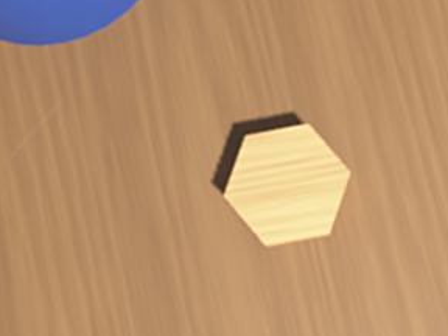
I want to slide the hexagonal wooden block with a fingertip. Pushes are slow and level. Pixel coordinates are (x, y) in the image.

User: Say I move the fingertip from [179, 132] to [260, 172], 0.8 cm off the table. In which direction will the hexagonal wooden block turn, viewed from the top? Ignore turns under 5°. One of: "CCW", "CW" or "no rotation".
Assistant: no rotation
